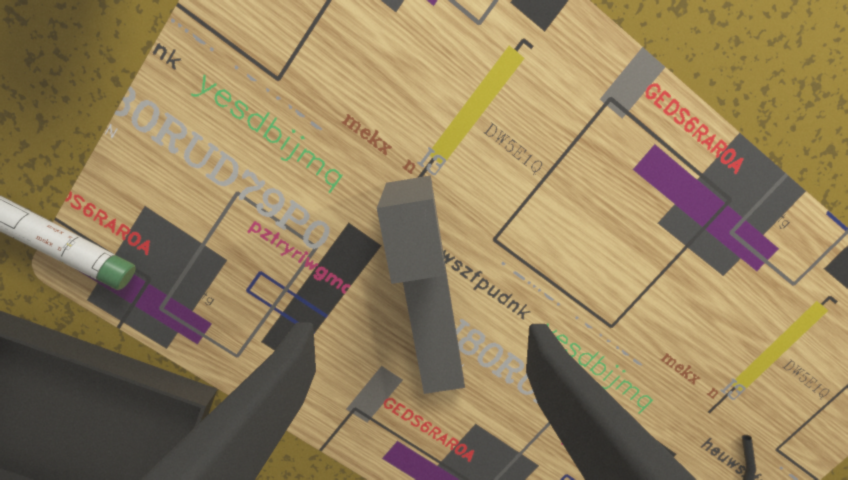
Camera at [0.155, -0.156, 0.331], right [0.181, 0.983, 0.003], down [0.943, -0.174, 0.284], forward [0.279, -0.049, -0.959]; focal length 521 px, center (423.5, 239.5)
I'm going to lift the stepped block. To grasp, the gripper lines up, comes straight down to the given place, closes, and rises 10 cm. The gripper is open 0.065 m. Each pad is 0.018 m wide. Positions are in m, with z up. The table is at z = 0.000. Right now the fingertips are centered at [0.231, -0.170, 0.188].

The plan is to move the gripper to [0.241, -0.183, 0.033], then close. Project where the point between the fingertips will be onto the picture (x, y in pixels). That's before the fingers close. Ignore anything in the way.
[404, 241]

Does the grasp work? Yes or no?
Yes

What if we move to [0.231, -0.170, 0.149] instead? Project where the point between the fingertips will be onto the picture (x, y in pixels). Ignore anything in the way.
[421, 299]

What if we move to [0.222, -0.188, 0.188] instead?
[358, 332]

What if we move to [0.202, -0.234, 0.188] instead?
[191, 296]
